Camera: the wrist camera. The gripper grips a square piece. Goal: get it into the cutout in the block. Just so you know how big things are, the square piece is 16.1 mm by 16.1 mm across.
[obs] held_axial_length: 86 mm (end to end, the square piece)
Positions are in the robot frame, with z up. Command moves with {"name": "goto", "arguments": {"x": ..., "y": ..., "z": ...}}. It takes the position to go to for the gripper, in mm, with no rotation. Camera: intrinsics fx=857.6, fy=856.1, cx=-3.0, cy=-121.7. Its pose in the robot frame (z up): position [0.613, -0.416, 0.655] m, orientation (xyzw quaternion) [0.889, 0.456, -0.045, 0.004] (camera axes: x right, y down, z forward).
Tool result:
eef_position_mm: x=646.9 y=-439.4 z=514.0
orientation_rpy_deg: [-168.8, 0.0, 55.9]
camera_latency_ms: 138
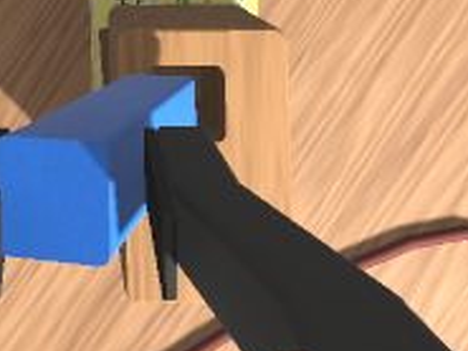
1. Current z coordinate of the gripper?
514.0 mm
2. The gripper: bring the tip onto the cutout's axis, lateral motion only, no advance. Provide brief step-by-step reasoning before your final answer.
Now at x=646.9 y=-439.4 z=514.0
Move by x=3.3 y=5.8 z=0.0
x: 646.9 + 3.3 = 650.2
y: -439.4 + 5.8 = -433.6
z: 514.0 + 0.0 = 514.0
Answer: {"name": "goto", "arguments": {"x": 650.2, "y": -433.6, "z": 514.0}}
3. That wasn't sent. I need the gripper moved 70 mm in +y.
{"name": "goto", "arguments": {"x": 646.9, "y": -369.4, "z": 514.0}}
